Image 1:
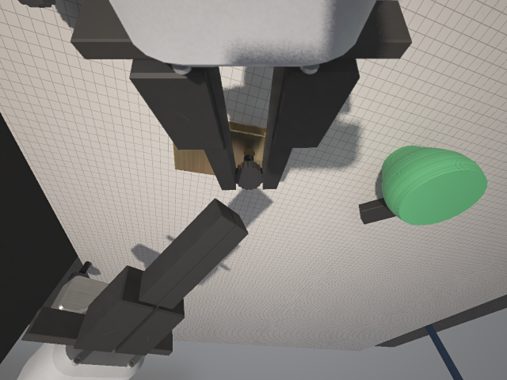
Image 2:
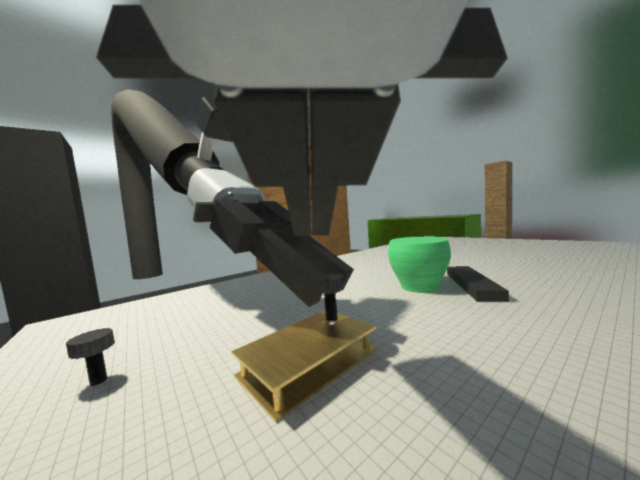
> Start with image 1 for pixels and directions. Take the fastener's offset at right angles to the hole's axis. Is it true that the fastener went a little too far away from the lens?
Yes
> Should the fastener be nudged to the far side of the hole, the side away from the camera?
No
